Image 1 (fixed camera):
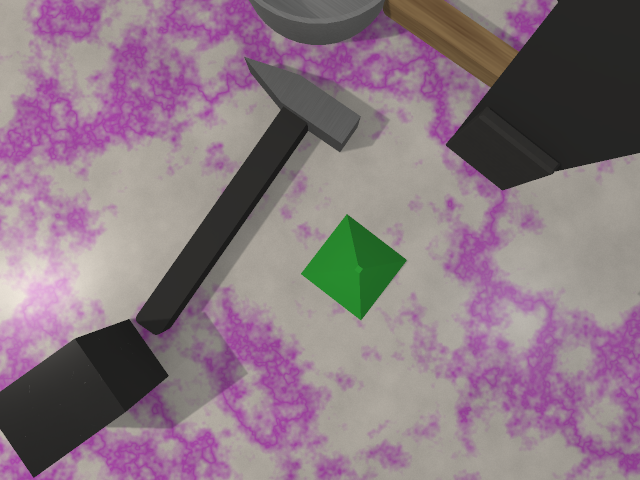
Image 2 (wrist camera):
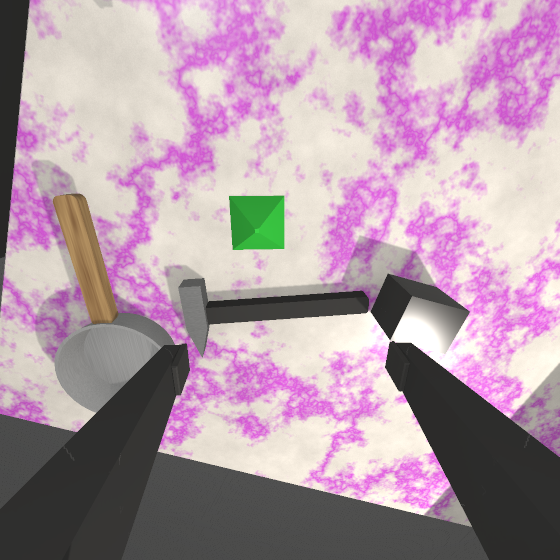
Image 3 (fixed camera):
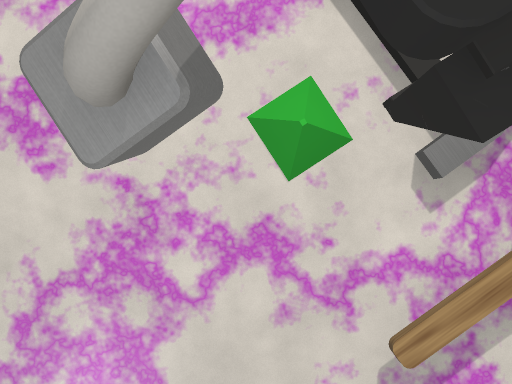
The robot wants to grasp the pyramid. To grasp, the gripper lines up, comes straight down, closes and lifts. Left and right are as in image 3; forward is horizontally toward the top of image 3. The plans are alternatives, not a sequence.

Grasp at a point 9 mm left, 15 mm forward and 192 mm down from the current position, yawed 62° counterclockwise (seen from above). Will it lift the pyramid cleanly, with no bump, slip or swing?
No

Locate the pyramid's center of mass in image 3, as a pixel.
[300, 126]

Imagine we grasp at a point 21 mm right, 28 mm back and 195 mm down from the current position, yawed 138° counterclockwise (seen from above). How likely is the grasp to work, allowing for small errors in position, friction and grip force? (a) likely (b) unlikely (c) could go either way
b

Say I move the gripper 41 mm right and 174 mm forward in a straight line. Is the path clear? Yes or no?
Yes

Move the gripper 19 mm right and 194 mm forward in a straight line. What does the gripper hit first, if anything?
Nothing

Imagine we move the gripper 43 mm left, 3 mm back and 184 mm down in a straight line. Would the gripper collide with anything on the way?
No
